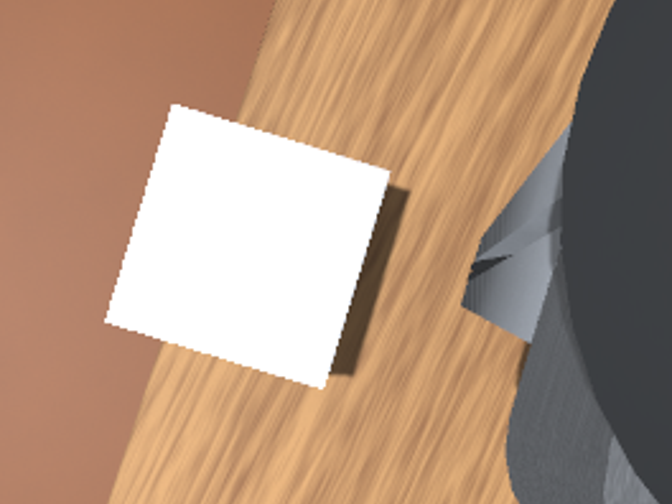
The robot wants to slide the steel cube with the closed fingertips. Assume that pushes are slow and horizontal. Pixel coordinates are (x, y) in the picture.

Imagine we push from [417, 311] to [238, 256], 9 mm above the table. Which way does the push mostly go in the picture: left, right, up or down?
left

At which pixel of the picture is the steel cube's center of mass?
[242, 253]

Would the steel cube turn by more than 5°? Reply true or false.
false
